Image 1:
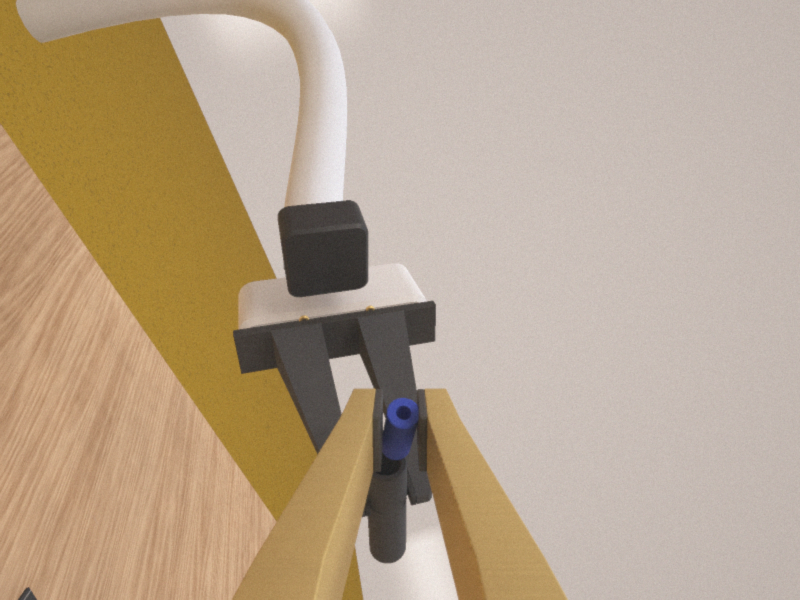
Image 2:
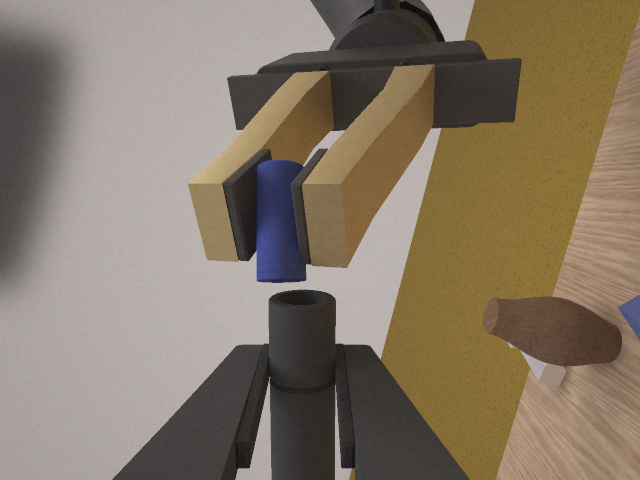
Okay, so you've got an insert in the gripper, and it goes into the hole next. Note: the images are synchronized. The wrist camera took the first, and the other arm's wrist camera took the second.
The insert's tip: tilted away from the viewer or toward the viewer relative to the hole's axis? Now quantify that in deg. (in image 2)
19 deg toward

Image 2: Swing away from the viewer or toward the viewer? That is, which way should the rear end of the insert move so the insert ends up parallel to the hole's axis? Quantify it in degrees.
19 deg toward

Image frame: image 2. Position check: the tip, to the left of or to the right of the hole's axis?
Left

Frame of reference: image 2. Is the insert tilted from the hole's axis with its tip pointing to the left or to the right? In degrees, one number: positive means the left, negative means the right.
0

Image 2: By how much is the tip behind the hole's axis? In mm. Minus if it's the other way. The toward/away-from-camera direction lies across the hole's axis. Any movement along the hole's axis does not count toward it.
-2

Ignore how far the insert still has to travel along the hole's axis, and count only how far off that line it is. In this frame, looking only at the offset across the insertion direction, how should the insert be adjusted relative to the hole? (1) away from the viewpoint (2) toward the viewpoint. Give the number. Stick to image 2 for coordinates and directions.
1
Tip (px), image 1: (395, 445)
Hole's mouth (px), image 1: (385, 462)
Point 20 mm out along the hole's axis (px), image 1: (384, 420)
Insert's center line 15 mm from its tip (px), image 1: (400, 425)
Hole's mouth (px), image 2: (302, 297)
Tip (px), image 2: (281, 280)
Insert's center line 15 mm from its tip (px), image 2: (280, 209)
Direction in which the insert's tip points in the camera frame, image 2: [0.02, 0.98, -0.18]
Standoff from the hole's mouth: 4 mm
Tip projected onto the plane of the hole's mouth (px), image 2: (281, 301)
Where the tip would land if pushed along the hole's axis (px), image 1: (395, 454)

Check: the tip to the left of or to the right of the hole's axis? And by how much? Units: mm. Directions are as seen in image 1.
3 mm right

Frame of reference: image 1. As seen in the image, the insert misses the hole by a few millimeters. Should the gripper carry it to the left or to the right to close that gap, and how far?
To the left, 3 mm
